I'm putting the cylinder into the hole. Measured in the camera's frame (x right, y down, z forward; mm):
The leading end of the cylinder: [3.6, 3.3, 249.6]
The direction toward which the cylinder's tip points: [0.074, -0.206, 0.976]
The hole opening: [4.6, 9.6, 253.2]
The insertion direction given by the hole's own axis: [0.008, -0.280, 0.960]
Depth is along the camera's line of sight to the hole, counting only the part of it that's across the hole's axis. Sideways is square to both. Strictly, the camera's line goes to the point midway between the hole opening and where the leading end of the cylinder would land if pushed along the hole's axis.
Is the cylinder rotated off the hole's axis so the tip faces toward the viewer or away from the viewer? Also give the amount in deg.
Away, 4°
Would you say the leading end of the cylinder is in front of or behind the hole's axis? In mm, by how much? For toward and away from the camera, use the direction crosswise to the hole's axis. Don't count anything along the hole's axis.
In front, 7.1 mm
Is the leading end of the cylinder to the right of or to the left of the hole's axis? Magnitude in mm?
Left, 0.8 mm
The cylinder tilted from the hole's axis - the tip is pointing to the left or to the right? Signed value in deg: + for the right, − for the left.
4
